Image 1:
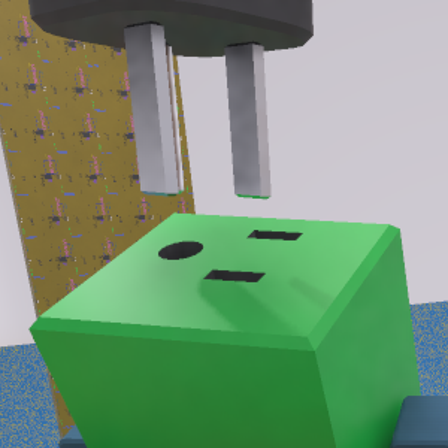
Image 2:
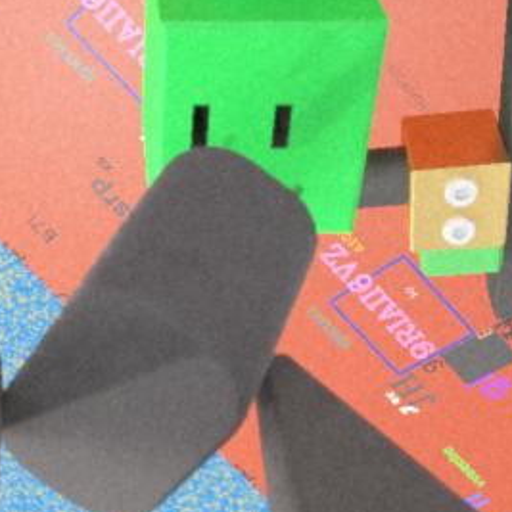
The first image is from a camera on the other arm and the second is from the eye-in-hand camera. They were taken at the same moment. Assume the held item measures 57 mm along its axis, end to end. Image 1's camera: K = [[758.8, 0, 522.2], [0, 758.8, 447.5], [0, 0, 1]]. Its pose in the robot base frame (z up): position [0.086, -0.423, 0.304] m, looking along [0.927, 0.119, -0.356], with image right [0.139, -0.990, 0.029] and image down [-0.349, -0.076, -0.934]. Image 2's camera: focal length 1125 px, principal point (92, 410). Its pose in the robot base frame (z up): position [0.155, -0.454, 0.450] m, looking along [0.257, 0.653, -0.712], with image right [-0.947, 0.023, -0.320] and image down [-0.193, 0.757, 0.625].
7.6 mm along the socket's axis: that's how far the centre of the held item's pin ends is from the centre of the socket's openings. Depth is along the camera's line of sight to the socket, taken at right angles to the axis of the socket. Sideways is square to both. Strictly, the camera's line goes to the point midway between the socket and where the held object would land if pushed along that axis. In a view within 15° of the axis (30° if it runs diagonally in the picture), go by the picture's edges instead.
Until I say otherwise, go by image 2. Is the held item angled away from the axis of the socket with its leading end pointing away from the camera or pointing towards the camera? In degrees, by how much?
away, 6 deg

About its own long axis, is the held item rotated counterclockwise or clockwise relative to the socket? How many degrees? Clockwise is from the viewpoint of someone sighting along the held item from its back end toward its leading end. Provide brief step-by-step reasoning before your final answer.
Across its leading end, its midline runs from (200, 168) to (273, 223)
Matched to the socket, that would run from (193, 188) to (282, 204)
So it's rolled about 30° clockwise
=> clockwise, 30 deg

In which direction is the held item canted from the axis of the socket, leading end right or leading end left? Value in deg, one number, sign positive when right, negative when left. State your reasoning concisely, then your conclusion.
Leading end at (237, 196)
50 mm back along its center line: (129, 386)
If it were straight, that would be at (278, 405)
The difference has a component of 141.2 px left
At about 8.17 px/mm, that's 141.2 / 8.17 = 17.3 mm
Its back end leans asin(17.3 / 50) = 20° that way, so its leading end points right
=> 20

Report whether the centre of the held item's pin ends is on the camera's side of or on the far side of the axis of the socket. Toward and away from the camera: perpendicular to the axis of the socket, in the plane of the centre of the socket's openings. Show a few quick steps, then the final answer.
Image 2: leading end at (237, 196), socket at (238, 156)
Image 1: leading end at (187, 195), socket at (220, 252)
Let g be the gap along the axis, d the offset away from image 2's camera, and s the offset to the right in image 2
s ≈ -1.3 mm
In image 2 it looks 5.9 mm out along the axis: 0.48 g + 0.87 d + 0.01 s = 5.9
In image 1 it looks 7.8 mm out along the axis: 0.92 g + 0.12 d - 0.37 s = 7.8
Solving: g = 7.6 mm, d = 2.6 mm
=> far side

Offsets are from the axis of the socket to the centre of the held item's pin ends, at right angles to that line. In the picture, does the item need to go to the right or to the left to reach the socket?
It needs to go to the right.

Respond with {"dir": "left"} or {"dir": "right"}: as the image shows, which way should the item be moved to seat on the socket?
{"dir": "right"}
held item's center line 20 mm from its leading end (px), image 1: (172, 24)
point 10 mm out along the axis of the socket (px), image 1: (199, 180)
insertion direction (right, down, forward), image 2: [0.00, -0.65, 0.76]
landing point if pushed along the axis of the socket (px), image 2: (232, 171)
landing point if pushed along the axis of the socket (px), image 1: (204, 249)

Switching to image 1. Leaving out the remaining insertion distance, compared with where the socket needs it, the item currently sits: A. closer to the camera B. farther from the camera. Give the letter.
B

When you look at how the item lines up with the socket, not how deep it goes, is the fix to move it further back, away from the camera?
No

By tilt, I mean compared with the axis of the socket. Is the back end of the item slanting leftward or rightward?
It slants rightward.

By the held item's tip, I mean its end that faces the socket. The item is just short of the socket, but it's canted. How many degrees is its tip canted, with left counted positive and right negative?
+12°
